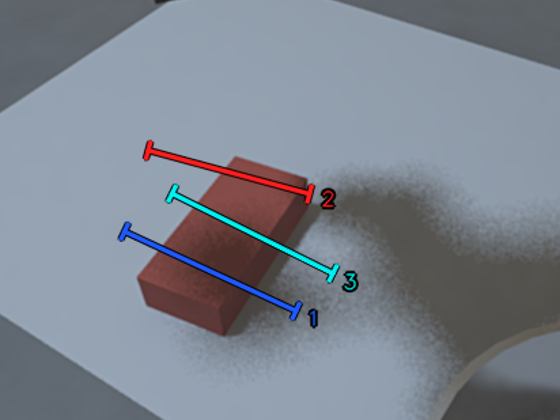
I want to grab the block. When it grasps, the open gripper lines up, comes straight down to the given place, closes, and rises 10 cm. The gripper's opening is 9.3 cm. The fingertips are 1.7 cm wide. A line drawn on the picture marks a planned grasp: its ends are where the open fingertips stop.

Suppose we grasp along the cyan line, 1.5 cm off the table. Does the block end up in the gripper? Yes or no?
Yes
